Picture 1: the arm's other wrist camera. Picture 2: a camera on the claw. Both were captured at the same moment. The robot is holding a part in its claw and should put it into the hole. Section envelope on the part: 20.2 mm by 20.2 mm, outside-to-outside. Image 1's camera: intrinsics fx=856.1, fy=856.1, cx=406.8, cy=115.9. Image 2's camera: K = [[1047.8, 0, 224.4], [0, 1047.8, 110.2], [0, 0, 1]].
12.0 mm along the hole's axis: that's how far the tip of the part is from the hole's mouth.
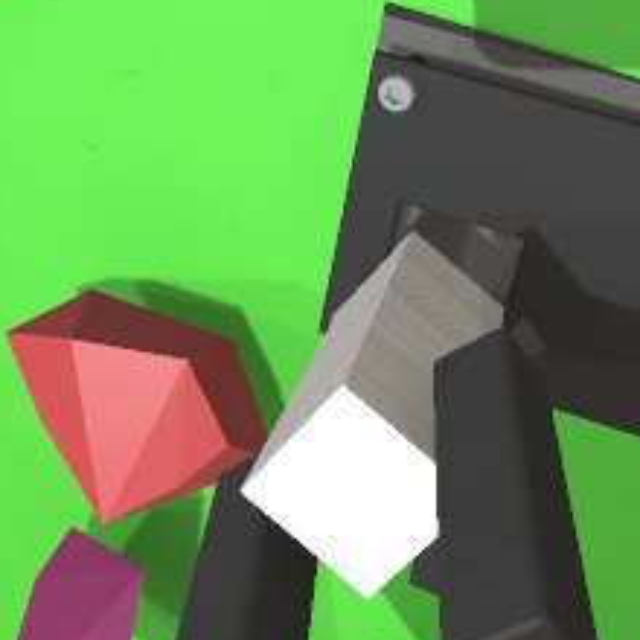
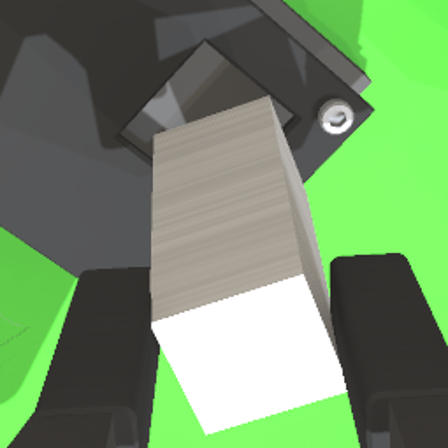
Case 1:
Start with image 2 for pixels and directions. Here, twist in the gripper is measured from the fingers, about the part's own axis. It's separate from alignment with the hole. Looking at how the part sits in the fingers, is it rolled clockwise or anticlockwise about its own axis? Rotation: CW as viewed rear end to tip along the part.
Anticlockwise
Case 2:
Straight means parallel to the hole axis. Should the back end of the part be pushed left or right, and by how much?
Right, 8°
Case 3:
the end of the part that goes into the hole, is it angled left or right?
right
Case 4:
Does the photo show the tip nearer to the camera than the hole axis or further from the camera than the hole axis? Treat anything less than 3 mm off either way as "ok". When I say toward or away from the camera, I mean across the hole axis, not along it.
ok
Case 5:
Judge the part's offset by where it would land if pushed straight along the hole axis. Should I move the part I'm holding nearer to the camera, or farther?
I should move it nearer.
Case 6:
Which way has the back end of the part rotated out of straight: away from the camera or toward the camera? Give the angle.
Away from the camera, 2°
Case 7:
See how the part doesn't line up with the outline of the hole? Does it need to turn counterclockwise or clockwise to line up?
counterclockwise
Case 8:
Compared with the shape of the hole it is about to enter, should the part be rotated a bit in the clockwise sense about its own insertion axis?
No
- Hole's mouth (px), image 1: (448, 275)
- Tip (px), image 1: (420, 308)
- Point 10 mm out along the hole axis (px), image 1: (437, 306)
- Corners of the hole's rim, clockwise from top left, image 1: (401, 205), (524, 242), (493, 343), (377, 306)
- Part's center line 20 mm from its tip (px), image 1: (399, 369)
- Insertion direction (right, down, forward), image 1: [0.23, -0.36, 0.90]
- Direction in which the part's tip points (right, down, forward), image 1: [0.17, -0.23, 0.96]
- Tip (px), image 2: (231, 164)
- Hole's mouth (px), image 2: (208, 128)
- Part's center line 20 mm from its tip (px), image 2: (238, 231)
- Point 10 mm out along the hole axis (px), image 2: (218, 151)
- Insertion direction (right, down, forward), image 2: [-0.17, -0.38, 0.91]
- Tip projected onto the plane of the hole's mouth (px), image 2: (219, 136)
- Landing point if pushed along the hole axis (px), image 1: (434, 271)
